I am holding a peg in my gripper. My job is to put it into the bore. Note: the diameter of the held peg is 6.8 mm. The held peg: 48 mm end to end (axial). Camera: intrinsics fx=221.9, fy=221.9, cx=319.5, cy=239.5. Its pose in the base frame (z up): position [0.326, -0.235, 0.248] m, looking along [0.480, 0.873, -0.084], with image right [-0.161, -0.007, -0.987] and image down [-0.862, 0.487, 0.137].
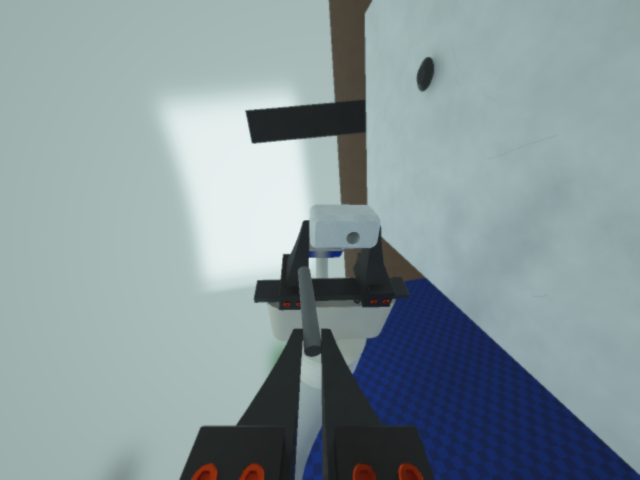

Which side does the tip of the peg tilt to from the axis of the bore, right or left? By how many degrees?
2.9° left
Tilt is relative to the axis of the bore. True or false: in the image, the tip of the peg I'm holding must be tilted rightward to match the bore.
True
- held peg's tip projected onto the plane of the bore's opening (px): (304, 270)
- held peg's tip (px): (304, 271)
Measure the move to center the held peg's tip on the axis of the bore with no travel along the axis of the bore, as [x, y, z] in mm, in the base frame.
[7.7, -15.7, -27.6]
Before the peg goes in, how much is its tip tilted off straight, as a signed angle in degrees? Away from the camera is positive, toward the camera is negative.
-2.4°
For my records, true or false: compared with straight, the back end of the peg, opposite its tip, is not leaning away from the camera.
False
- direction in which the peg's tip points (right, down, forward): [-0.13, -0.51, 0.85]
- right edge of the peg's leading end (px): (310, 269)
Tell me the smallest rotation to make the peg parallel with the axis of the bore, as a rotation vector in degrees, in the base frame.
[-2, 3, 2]
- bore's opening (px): (353, 238)
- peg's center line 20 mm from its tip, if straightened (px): (304, 296)
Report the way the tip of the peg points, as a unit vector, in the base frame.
[0.87, 0.50, -0.01]
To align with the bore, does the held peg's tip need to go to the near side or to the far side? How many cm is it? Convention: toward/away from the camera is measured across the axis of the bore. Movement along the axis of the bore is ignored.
1.45 cm to the near side
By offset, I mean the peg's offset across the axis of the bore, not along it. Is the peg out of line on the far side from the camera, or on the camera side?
On the far side from the camera, 14.5 mm.
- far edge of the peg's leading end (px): (305, 275)
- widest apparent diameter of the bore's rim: 14 px
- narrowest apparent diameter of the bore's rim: 12 px
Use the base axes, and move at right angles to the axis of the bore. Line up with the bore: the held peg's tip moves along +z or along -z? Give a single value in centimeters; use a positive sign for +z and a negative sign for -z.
-2.76
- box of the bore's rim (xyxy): [346, 231, 360, 244]
